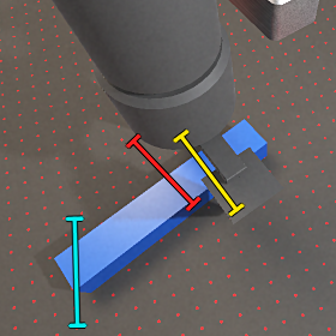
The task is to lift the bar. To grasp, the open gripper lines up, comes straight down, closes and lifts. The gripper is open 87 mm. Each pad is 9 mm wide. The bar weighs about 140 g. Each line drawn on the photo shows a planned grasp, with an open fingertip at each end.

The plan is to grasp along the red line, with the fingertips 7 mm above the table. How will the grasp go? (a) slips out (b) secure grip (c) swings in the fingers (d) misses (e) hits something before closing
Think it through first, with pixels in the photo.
Open fingertips: (133, 141) and (193, 203)
Way in: a finger hits the bar at (185, 201).
Answer: e
